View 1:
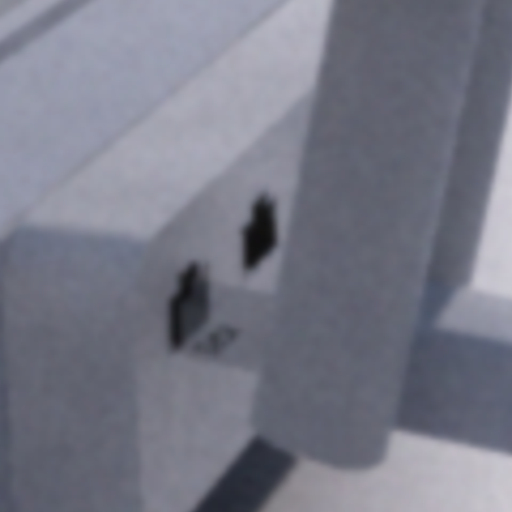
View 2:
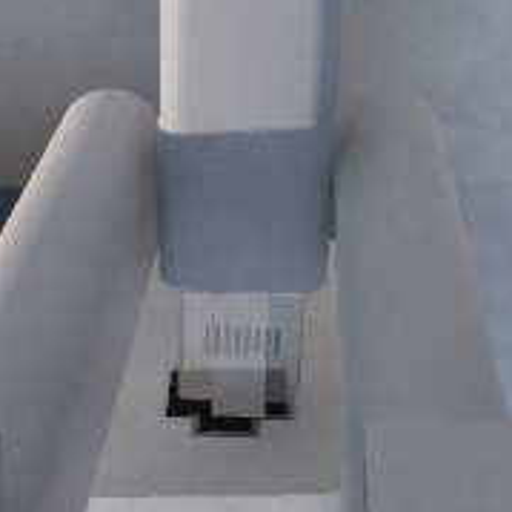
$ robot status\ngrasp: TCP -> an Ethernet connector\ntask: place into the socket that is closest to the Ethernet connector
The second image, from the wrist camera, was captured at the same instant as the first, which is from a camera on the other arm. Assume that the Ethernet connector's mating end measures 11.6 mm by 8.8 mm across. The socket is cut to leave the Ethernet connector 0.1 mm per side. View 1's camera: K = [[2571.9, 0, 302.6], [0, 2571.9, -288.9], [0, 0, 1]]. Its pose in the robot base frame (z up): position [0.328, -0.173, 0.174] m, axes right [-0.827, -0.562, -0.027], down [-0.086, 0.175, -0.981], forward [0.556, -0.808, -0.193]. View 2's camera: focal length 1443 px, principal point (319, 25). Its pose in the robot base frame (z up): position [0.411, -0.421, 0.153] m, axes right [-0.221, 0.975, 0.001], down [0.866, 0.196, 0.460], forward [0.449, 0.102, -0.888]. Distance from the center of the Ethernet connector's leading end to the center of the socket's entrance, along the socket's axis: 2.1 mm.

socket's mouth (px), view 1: (190, 310)
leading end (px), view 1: (201, 311)
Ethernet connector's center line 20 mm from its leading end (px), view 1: (351, 342)
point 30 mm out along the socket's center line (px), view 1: (422, 341)
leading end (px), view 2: (240, 380)
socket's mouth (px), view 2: (227, 392)
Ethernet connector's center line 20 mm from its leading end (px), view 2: (246, 207)
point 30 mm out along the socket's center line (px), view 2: (213, 133)
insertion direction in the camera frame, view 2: [0.01, 0.89, 0.46]
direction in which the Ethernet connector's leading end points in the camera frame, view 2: [-0.05, 0.90, 0.43]
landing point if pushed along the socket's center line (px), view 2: (241, 396)
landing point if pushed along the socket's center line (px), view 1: (185, 309)

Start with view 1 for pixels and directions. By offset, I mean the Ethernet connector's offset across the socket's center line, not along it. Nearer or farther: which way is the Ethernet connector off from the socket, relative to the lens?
Nearer

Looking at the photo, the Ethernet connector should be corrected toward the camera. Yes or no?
No

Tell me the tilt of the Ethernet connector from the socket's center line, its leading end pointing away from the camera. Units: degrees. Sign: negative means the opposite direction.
+2.5

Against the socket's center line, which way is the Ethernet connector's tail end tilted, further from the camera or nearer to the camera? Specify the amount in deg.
2.5° nearer

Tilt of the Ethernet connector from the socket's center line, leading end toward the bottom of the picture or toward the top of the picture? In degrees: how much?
3.5° up

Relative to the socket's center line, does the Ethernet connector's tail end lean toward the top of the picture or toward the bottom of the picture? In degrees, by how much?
3.5° down
